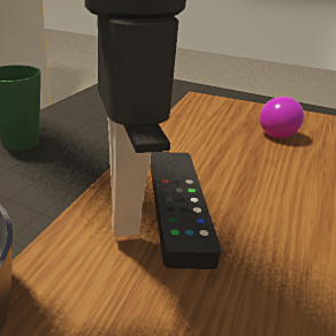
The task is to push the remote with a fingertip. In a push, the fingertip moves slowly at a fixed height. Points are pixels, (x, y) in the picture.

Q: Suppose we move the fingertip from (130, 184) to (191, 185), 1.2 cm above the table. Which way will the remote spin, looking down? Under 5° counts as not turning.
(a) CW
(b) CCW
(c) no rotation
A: a
